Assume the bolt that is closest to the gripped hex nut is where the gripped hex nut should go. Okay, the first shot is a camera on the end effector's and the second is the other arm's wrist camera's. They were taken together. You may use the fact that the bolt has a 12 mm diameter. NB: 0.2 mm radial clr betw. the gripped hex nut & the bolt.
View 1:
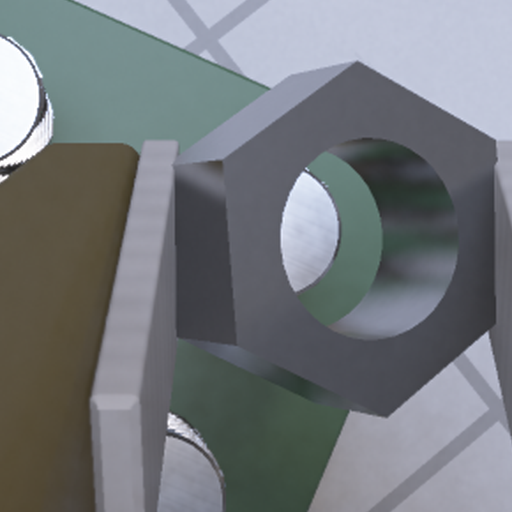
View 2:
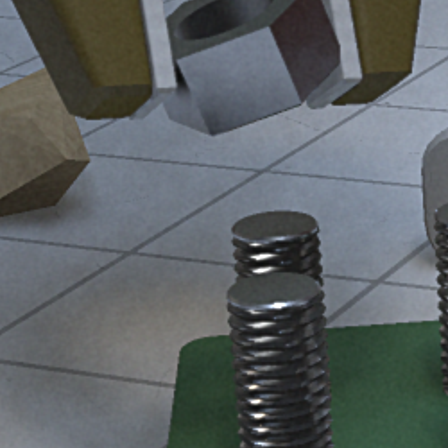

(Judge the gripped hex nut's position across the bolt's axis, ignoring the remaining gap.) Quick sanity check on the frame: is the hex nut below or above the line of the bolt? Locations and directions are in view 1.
Below
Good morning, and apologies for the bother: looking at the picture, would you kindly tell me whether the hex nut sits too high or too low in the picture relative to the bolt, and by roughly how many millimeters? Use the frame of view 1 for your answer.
Too low, by 1.3 mm
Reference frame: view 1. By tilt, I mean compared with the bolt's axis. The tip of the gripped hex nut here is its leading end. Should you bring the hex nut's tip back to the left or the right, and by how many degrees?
The right, 18.6°
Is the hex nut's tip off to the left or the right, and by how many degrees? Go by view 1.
The left, 18.6°
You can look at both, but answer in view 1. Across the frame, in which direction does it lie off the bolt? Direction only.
left
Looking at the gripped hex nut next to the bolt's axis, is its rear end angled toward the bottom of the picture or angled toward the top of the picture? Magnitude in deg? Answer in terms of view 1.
1.1° down
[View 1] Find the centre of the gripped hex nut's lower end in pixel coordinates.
[301, 238]
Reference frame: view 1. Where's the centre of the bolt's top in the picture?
[273, 229]
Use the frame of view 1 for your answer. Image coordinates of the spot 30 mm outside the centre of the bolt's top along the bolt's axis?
[321, 216]
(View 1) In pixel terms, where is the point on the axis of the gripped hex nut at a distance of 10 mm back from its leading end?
[370, 238]
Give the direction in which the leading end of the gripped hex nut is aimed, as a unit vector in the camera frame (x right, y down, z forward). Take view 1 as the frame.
[-0.42, 0.08, 0.90]
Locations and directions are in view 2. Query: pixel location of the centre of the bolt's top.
[273, 288]
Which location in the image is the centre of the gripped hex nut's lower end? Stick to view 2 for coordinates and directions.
[258, 90]
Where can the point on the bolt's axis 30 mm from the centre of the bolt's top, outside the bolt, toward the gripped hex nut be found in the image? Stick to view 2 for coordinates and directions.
[253, 48]
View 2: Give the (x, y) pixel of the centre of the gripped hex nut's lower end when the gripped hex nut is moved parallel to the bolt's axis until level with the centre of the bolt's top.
[274, 283]
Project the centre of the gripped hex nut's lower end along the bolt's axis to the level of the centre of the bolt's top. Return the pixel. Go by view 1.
[265, 245]
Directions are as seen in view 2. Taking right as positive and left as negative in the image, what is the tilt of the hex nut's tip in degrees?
17.7°
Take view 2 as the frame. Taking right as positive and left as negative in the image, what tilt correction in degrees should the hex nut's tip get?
-17.7°
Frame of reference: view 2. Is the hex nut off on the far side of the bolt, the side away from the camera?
Yes
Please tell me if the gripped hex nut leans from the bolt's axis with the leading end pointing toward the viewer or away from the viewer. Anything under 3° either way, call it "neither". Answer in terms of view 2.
Away
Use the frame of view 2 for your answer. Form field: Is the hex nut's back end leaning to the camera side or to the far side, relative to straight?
The back end leans 5.9° to the camera side.
